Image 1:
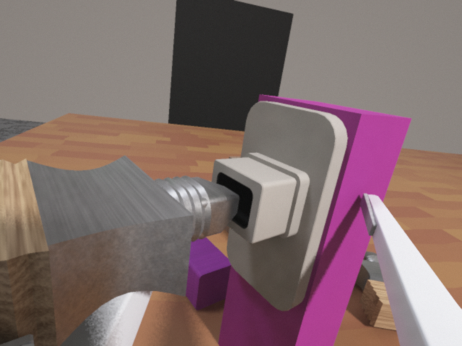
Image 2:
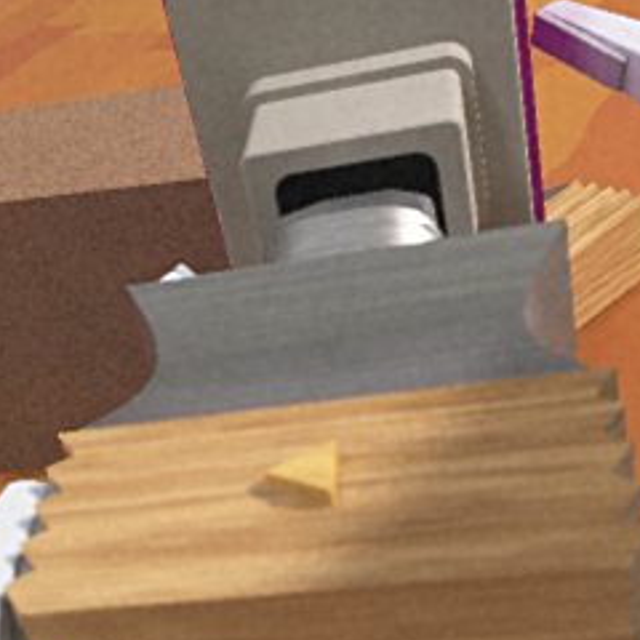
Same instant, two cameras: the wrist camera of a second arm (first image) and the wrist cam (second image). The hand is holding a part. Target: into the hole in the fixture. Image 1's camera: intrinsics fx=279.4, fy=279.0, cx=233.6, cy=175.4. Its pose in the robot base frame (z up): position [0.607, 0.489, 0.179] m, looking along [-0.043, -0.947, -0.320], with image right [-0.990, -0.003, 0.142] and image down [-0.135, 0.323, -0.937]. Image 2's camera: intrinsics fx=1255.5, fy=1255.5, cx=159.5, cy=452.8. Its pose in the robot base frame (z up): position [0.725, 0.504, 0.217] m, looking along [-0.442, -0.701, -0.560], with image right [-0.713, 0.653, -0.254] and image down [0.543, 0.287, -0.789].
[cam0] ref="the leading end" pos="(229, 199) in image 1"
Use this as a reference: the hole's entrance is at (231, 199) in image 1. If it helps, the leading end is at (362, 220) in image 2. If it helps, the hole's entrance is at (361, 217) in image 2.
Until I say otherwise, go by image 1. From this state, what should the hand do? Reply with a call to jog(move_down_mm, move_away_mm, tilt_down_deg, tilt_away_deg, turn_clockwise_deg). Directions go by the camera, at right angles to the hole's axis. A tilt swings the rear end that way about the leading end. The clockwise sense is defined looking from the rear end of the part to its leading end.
jog(0.1, 0.2, 0, 0, 0)
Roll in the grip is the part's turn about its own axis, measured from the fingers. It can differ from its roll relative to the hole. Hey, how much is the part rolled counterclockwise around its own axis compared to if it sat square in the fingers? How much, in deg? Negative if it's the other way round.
13
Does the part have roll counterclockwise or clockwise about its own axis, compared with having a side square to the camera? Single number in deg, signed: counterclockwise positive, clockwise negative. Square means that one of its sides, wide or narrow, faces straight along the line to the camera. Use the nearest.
-30
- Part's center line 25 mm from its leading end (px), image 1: (174, 210)
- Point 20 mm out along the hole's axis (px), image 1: (189, 207)
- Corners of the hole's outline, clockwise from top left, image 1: (218, 171), (253, 191), (246, 229), (214, 205)
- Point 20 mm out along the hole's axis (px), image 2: (356, 284)
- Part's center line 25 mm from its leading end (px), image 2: (356, 307)
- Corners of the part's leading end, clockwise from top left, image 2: (318, 201), (397, 188), (405, 238), (328, 250)
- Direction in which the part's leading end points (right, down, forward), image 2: [0.16, -0.61, 0.78]
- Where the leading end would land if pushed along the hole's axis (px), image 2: (362, 216)
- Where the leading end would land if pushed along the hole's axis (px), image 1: (232, 199)
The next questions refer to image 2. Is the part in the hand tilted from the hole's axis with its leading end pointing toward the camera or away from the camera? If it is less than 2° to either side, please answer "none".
none
